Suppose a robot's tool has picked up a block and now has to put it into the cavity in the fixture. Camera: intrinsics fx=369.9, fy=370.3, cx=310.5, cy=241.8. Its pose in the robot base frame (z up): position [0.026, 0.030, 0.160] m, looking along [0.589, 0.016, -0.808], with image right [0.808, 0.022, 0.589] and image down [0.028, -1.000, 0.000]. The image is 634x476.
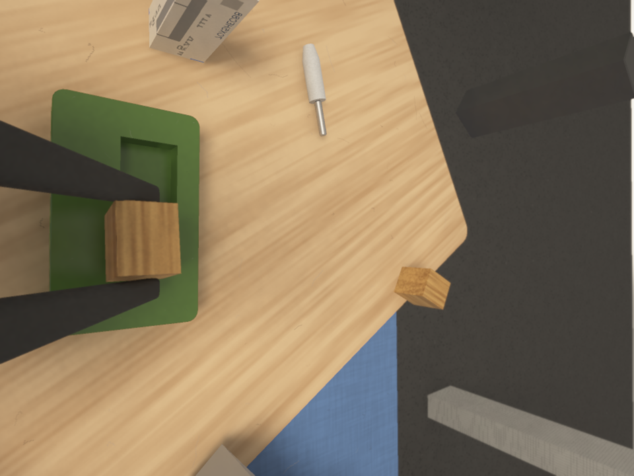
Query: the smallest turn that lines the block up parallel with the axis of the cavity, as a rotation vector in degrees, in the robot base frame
[9, 0, 0]
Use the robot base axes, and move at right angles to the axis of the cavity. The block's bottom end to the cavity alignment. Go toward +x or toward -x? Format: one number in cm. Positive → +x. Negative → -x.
0.5
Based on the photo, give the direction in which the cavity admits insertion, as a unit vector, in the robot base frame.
[0.00, 0.00, -1.00]
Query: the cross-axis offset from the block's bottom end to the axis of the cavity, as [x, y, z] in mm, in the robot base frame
[5.2, 27.3, 0.0]
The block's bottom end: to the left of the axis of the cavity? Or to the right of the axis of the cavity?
Left
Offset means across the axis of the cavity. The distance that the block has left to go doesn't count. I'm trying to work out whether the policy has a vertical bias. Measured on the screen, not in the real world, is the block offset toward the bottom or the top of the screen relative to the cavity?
Bottom
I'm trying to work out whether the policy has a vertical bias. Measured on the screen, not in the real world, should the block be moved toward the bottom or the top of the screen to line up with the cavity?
Top
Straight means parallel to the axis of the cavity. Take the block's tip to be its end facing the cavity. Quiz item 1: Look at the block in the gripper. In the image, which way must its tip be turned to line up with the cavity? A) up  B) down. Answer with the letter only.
A
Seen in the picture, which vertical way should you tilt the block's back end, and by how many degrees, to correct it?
Down, 9°
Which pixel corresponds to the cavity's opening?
(149, 173)
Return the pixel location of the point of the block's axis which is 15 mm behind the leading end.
(143, 241)
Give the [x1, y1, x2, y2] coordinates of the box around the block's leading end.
[104, 215, 162, 281]
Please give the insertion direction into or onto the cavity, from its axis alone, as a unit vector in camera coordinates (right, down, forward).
[-0.59, 0.00, 0.81]
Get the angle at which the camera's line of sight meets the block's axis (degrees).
13
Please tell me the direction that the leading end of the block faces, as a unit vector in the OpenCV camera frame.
[-0.58, 0.15, 0.80]
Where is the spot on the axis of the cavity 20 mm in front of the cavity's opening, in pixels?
(164, 164)
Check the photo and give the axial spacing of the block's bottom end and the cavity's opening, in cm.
0.4
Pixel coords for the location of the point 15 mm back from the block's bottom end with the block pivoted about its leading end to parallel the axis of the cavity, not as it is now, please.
(143, 248)
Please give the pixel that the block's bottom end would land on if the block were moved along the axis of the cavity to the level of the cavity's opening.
(132, 248)
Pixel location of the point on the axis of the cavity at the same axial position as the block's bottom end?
(152, 172)
